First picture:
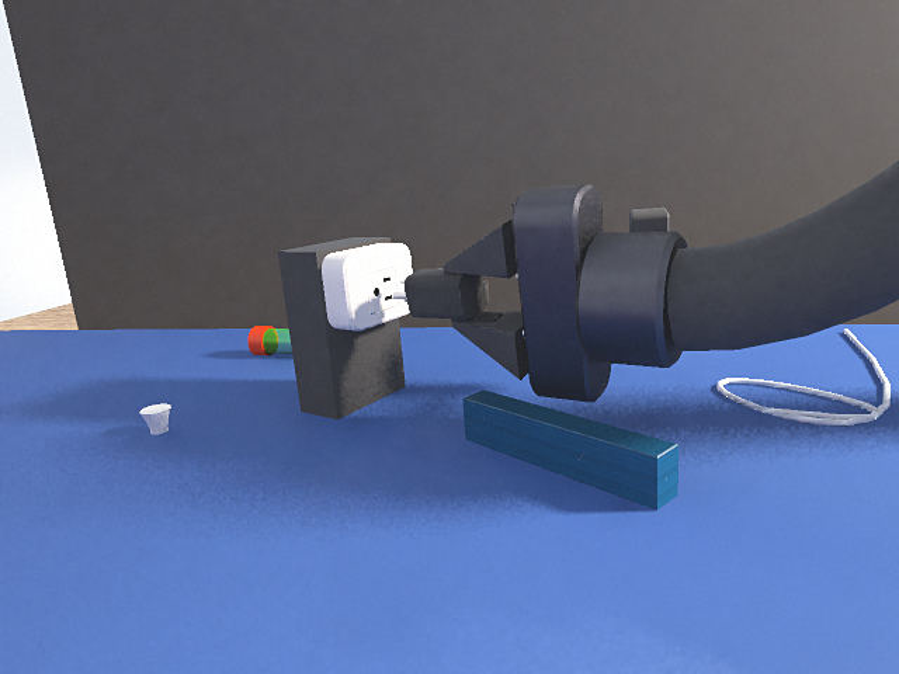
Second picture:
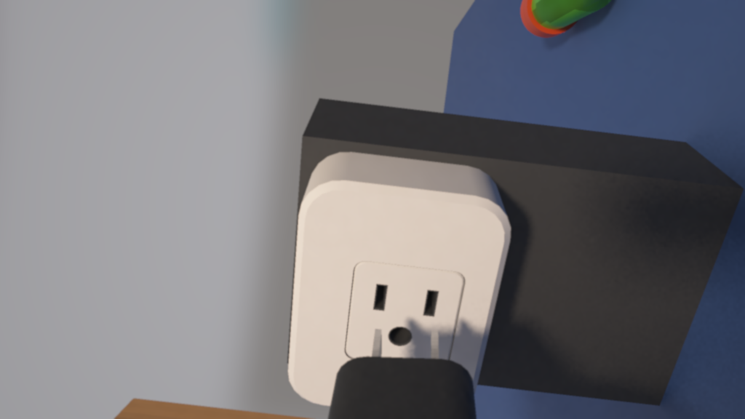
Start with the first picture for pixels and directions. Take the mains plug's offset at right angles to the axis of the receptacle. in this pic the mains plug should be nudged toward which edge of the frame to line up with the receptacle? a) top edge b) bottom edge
a
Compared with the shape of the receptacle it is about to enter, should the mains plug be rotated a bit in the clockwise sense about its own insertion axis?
Yes
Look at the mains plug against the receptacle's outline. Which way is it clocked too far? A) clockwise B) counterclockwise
B
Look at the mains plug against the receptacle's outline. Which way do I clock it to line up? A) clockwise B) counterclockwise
A
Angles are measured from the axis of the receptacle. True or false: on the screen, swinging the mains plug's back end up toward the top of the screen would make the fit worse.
True
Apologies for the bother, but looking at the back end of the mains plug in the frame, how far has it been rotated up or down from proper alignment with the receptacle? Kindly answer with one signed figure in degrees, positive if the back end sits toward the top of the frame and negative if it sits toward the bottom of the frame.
+2°
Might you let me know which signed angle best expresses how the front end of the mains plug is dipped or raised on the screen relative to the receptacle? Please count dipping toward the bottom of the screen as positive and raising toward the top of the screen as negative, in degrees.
+2°
